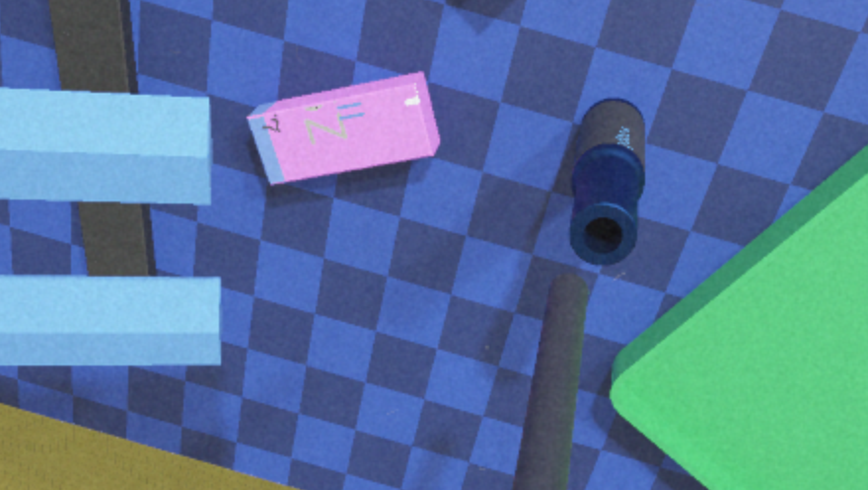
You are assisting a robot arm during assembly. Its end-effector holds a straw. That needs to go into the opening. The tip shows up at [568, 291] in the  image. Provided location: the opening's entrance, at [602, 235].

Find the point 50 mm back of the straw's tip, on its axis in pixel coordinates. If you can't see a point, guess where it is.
[548, 430]

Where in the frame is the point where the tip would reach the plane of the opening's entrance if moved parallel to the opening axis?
[577, 231]

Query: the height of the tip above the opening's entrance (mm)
30 mm
